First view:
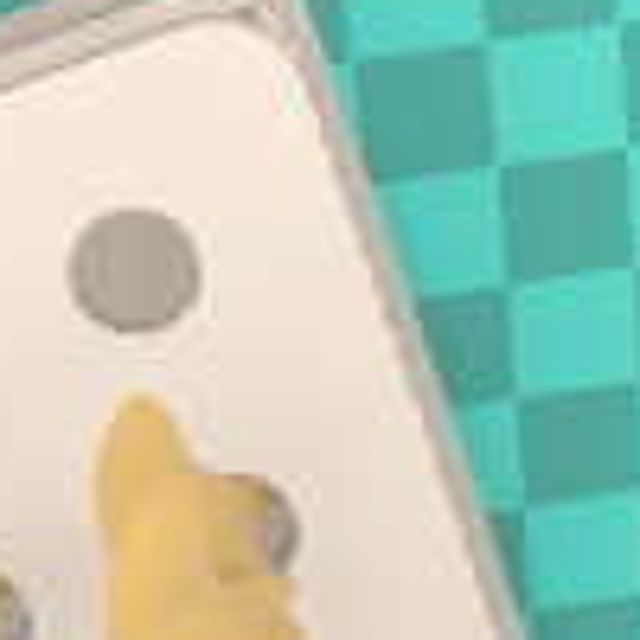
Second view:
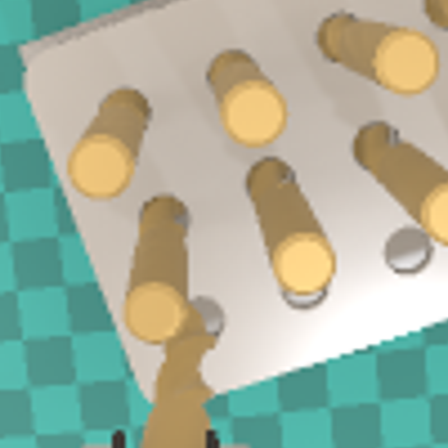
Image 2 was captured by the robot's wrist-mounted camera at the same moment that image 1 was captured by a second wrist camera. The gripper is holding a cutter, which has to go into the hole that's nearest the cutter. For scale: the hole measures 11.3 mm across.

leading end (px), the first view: (157, 452)
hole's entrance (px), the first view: (134, 273)
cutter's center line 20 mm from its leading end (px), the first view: (171, 537)
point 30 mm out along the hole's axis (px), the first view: (131, 367)
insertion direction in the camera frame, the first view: [0.04, -0.27, 0.96]
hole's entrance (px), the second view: (200, 320)
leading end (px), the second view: (193, 325)
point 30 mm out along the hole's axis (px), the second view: (202, 366)
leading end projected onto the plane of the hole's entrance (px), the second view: (192, 288)
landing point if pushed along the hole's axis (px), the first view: (157, 360)
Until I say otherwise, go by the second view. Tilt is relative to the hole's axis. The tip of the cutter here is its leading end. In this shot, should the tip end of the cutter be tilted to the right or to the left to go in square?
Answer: It should be tilted to the left.
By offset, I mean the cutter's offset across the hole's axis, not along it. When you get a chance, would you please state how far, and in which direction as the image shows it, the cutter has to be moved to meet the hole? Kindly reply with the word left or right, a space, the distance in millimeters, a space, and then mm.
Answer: right 1.7 mm
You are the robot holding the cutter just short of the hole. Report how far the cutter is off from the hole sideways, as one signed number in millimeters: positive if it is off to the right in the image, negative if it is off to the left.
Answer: -1.7 mm
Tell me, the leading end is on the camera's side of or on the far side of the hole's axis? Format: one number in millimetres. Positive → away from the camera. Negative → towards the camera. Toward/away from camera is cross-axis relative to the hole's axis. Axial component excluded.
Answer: -8.1
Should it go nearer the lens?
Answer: No
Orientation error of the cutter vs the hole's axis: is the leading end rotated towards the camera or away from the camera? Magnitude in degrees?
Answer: 0 deg
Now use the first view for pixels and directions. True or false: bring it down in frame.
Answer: False
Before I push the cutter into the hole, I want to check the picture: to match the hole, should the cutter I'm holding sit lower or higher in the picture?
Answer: higher
